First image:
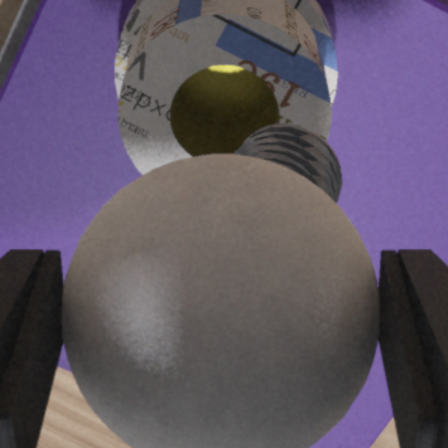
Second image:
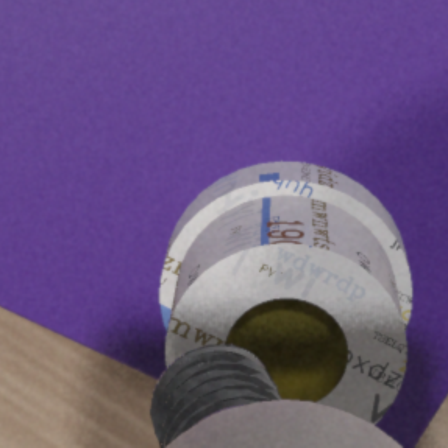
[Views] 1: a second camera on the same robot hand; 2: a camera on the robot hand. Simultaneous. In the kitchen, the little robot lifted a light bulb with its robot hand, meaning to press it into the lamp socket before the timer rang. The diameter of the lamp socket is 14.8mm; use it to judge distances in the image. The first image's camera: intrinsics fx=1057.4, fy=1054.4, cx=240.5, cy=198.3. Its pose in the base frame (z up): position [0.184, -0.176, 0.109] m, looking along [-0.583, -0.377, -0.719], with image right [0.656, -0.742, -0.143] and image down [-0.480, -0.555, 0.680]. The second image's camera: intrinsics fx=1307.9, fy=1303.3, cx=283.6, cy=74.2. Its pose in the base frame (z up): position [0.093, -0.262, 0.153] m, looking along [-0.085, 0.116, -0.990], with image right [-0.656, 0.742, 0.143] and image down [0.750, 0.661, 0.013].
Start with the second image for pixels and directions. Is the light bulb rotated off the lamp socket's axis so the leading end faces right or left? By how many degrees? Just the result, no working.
Left, 14.2 degrees
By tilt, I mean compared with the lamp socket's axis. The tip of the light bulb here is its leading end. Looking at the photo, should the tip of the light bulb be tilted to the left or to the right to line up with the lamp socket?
To the right.
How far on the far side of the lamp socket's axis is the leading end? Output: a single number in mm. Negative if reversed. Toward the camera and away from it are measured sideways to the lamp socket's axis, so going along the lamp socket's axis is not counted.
-1
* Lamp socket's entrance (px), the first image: (224, 117)
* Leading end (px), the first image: (288, 171)
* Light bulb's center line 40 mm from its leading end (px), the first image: (198, 358)
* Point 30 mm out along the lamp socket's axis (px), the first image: (220, 225)
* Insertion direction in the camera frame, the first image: [0.00, -0.46, 0.89]
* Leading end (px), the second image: (211, 398)
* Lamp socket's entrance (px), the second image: (286, 354)
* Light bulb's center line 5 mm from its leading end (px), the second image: (220, 422)
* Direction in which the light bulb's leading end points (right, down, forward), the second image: [-0.25, -0.27, 0.93]
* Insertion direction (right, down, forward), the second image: [0.00, -0.28, 0.96]
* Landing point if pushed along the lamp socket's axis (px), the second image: (217, 340)
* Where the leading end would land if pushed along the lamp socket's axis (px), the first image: (284, 129)
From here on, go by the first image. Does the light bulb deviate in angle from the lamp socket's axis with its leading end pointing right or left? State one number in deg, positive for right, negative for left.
14.2
